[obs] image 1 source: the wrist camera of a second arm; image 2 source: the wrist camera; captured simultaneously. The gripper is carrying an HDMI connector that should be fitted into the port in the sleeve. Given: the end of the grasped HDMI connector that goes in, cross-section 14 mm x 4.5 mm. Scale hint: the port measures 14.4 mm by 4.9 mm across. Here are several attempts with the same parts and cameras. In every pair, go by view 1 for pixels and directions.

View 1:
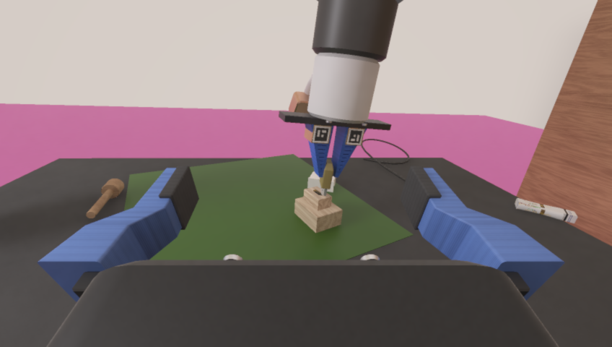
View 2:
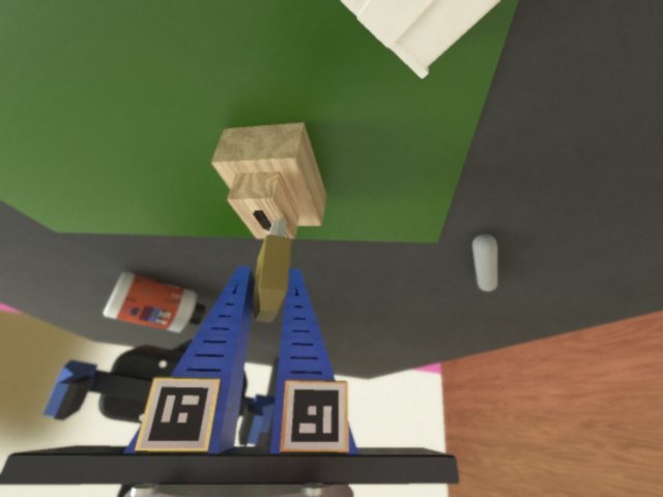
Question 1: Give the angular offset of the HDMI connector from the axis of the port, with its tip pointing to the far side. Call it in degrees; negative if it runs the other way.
-3
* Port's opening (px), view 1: (317, 192)

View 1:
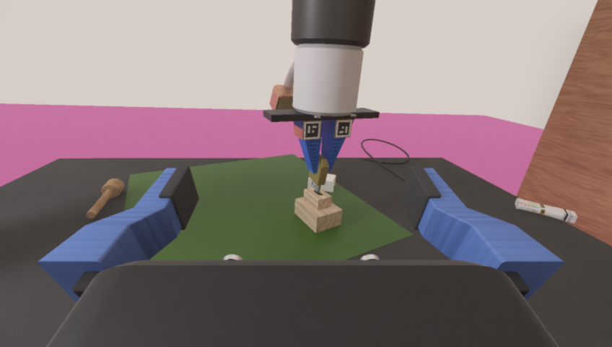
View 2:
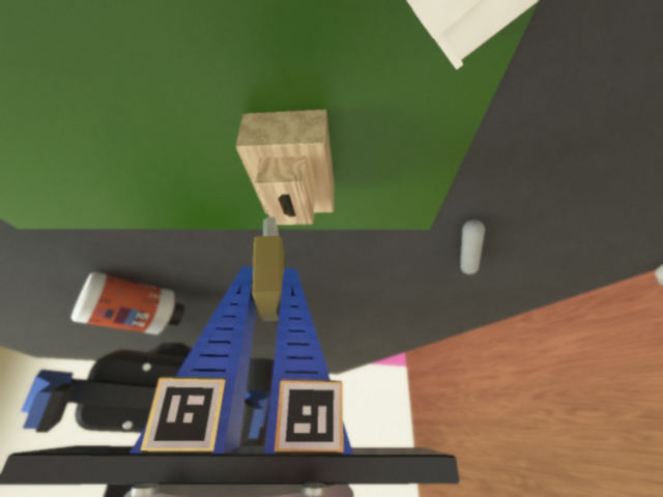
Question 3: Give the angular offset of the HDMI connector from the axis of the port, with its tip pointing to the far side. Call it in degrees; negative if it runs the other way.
+2
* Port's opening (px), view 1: (317, 192)
